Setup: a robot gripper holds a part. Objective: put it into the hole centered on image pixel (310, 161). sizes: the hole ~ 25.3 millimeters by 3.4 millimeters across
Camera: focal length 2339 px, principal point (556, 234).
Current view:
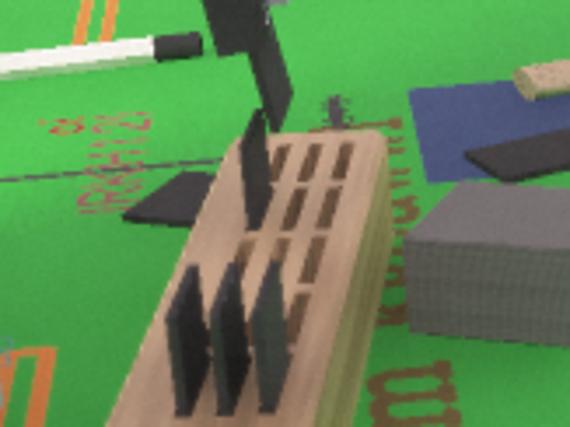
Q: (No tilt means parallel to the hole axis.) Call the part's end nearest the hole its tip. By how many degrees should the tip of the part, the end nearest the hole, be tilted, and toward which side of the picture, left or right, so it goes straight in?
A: 10° to the left
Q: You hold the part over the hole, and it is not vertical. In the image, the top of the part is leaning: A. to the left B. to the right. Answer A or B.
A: A
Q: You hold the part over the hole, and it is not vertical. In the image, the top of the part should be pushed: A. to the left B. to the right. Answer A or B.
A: B
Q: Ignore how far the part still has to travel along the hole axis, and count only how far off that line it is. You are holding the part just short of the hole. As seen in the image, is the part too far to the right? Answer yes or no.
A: No
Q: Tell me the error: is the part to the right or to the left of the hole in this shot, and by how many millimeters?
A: To the left, 5.0 millimeters
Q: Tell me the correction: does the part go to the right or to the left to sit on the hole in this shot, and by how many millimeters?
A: To the right, 5.0 millimeters
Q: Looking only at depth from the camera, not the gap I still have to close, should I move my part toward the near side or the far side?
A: Toward the far side.
